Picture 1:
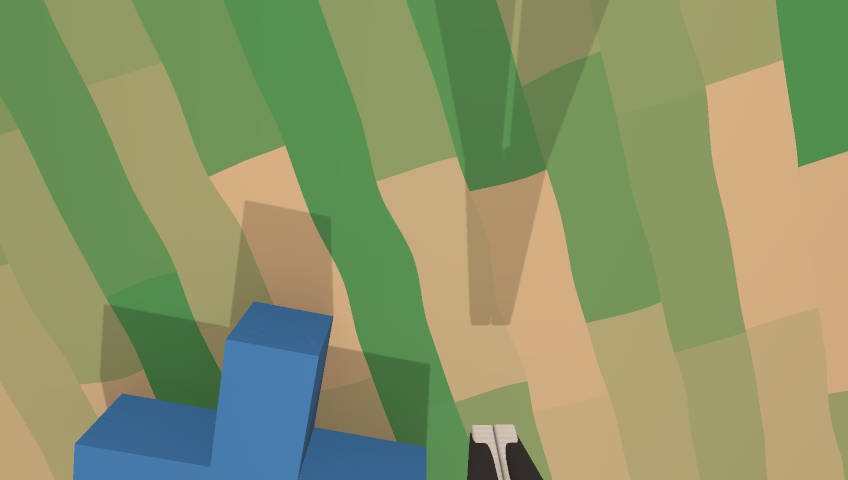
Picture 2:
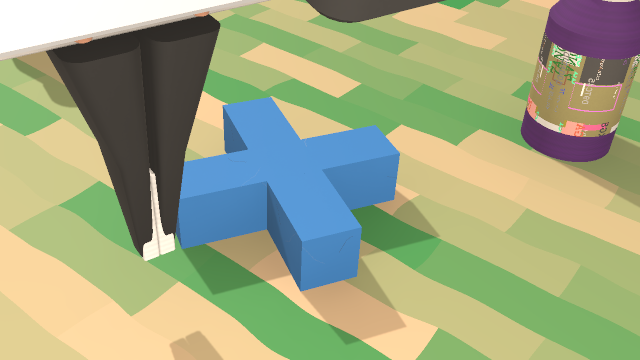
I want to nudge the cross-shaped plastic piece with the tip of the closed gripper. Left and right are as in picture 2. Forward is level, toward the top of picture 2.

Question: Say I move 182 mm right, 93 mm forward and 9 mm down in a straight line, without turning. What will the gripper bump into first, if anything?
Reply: The cross-shaped plastic piece
